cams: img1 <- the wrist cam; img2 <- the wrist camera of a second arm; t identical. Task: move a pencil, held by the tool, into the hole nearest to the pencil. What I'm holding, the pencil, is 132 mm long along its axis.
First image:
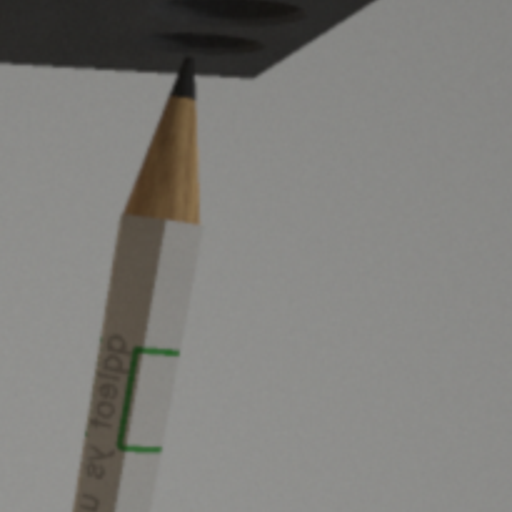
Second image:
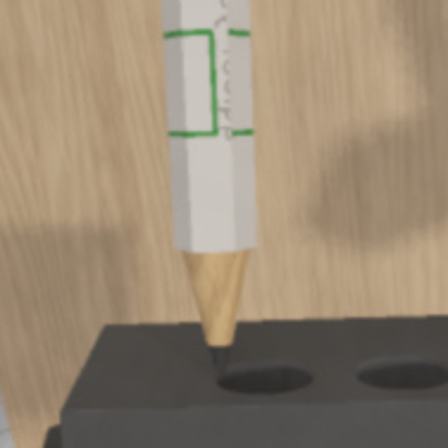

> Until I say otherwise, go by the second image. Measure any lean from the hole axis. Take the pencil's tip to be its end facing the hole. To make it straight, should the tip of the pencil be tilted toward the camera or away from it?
The tip should be tilted 5° away from the camera.
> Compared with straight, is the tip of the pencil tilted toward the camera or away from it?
The tip is tilted 5° toward the camera.
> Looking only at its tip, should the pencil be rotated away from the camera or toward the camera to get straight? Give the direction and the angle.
Away from the camera, 5°
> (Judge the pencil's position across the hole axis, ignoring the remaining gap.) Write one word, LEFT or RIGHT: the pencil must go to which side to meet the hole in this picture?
RIGHT
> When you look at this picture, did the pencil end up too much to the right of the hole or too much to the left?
left
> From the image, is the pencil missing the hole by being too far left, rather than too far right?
Yes
